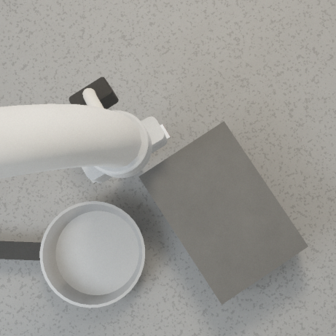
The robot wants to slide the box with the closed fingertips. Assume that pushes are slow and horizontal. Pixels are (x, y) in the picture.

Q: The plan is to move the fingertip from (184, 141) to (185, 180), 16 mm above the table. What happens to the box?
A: It slides, and turns counterclockwise by about 5° (seen from above).
